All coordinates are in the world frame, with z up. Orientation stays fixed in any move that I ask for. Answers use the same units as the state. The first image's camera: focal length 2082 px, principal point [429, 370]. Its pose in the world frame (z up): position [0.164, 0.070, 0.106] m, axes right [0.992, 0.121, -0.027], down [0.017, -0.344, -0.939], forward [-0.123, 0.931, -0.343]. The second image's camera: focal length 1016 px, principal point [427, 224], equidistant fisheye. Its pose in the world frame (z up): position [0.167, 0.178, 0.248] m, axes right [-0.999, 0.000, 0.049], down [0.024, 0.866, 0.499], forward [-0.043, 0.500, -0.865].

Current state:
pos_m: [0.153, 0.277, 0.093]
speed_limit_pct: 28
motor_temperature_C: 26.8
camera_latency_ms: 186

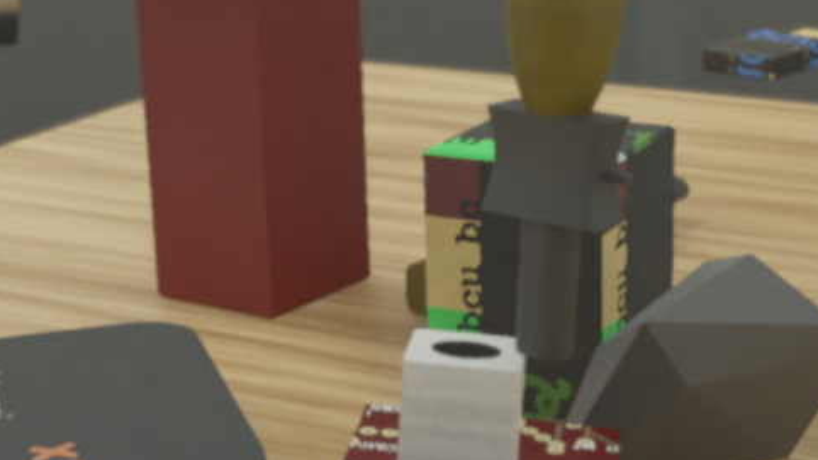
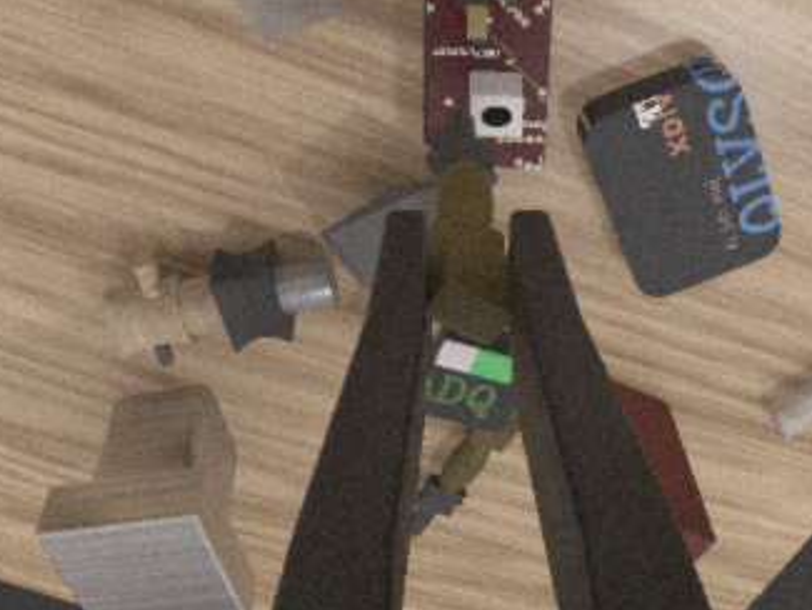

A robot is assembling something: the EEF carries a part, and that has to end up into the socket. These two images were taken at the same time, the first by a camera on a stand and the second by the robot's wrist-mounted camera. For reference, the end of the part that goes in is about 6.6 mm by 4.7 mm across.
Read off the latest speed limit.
28%

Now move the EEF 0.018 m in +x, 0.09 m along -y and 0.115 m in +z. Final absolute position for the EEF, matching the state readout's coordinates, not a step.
[0.171, 0.187, 0.208]

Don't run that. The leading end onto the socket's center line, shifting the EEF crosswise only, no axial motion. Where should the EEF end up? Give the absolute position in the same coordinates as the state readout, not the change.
[0.145, 0.277, 0.094]
